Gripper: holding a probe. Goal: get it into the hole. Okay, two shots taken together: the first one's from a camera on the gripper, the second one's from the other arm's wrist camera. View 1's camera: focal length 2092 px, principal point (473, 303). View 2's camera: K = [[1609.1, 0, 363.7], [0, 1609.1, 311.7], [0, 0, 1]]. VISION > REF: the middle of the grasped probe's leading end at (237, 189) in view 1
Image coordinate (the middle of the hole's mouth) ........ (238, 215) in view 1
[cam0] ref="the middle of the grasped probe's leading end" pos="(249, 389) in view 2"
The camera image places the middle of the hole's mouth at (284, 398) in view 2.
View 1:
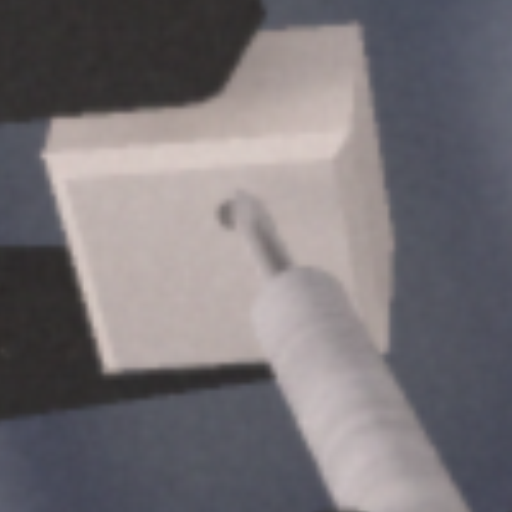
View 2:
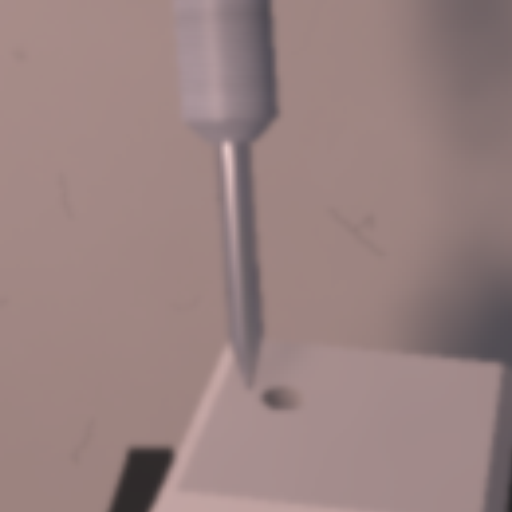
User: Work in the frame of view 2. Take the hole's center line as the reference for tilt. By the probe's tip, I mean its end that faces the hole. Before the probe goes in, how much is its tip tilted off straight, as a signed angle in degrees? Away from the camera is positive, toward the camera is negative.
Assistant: -21°
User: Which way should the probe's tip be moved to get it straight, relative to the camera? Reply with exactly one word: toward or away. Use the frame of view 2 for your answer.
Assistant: away
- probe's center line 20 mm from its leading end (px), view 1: (291, 294)
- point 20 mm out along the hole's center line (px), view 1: (216, 362)
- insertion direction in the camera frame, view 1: [0.00, -0.65, 0.76]
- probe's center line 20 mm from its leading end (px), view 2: (232, 152)
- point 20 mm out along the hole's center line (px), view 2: (287, 179)
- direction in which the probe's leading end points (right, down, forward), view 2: [0.06, 0.99, 0.13]
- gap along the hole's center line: 0.2 mm
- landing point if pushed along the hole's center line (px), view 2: (249, 391)
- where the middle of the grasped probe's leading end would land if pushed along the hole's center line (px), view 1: (237, 188)
